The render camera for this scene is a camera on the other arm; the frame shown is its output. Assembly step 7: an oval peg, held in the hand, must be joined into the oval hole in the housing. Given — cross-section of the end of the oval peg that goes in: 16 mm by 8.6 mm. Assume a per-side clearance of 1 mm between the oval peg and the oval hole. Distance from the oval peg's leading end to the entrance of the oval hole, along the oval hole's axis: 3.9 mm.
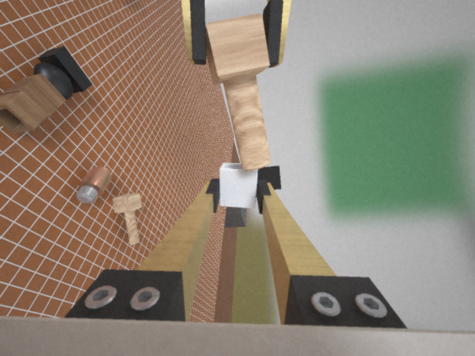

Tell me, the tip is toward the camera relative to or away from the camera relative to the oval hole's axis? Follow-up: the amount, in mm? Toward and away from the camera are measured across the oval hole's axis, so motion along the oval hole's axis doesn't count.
toward, 12.8 mm
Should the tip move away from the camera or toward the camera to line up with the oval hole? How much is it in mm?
away, 12.8 mm
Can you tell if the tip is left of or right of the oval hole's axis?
right
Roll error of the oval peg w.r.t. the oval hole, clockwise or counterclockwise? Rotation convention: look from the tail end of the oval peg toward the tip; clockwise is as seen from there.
counterclockwise
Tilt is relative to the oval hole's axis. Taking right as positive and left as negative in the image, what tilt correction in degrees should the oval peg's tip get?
-13.8°
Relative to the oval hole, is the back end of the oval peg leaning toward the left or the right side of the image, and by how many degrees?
Toward the left side, 13.8 degrees
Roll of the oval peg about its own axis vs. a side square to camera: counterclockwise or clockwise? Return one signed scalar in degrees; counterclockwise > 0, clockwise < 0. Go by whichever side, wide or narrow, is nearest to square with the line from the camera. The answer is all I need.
+13.3
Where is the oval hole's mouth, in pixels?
[239, 166]
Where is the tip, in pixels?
[257, 167]
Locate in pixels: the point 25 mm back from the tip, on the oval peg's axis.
[247, 119]
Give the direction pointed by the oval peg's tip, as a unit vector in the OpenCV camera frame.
[0.22, 0.92, 0.33]
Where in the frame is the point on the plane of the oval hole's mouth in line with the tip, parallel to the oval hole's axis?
[256, 174]
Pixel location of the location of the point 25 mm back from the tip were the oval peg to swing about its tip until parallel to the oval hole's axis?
[259, 118]
